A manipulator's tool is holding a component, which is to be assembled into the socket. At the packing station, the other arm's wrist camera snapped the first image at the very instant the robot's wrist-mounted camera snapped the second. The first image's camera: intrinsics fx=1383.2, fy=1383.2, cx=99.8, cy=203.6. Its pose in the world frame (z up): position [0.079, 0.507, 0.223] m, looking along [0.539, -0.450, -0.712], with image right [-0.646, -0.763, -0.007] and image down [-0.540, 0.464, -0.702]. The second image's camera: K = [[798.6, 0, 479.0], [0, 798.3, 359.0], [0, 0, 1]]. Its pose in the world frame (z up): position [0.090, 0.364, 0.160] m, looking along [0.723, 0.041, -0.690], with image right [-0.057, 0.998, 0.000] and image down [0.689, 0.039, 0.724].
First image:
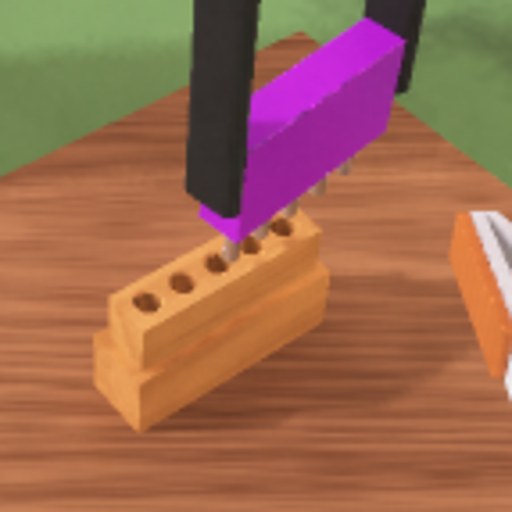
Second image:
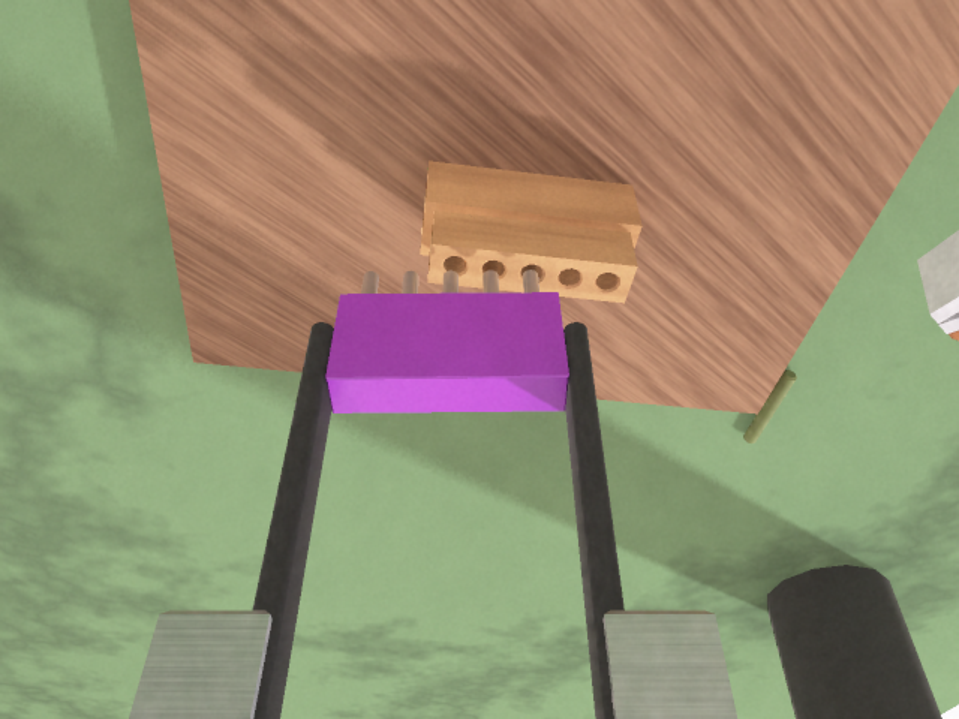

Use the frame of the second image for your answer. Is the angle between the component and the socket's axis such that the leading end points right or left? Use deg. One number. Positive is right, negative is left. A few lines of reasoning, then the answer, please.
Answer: Leading end at (450, 276)
30 mm back along its center line: (448, 384)
If it were straight, that would be at (446, 388)
The difference has a component of 2.3 px right
At about 5.71 px/mm, that's 2.3 / 5.71 = 0.4 mm
Its tail end leans asin(0.4 / 30) = 1° that way, so its leading end points left
Answer: -1
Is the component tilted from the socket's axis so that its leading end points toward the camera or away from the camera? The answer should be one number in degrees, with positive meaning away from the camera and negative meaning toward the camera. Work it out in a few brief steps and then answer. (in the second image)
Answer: If it were straight, the component would be seen about 41° from end-on
It's seen about 38° from end-on
Its tail end leans 41 - 38 = 3° toward the camera, so its leading end points away from the camera
Answer: 3
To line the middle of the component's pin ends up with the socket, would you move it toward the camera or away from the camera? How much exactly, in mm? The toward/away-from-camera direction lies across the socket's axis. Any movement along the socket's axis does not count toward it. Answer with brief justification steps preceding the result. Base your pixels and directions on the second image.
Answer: The second image: leading end at (450, 276), socket at (531, 274)
The first image: leading end at (289, 211), socket at (217, 262)
Let g be the gap along the axis, d the offset away from the second image's camera, and s the offset to the right in the second image
s ≈ -16.5 mm
In the second image it looks -0.8 mm out along the axis: 0.65 g + 0.76 d + 0.06 s = -0.8
In the first image it looks 12.4 mm across the axis (right is positive): -0.78 d - 0.62 s = 12.4
Solving: g = 3.5 mm, d = -2.8 mm
Answer: Away, 2.8 mm
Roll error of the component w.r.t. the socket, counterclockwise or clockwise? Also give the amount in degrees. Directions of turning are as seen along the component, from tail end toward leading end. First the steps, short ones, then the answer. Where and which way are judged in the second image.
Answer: Across its leading end, its midline runs from (363, 277) to (537, 275)
Matched to the socket, that would run from (363, 267) to (536, 285)
So it's rolled about 8° counterclockwise
Answer: Counterclockwise, 8°
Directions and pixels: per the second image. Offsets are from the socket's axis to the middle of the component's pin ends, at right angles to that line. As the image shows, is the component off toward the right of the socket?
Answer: No
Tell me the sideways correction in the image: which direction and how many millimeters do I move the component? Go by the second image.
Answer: Right, 16.5 mm
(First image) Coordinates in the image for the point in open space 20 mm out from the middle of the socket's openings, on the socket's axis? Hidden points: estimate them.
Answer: (224, 185)
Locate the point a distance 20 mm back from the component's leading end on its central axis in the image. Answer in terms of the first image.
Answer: (301, 135)
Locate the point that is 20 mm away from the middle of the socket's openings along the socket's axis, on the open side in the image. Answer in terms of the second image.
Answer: (536, 343)
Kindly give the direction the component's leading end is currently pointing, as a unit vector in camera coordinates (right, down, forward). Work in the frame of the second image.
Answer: [-0.01, -0.70, 0.71]
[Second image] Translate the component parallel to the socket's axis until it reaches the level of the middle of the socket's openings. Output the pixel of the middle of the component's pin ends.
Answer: (451, 265)
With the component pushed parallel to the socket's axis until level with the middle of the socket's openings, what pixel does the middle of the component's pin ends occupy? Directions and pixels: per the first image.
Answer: (287, 224)
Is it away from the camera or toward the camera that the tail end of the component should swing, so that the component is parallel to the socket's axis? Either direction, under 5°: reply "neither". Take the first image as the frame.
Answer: neither
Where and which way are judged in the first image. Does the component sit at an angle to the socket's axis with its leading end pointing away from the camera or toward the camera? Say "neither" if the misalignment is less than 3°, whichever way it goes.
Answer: neither
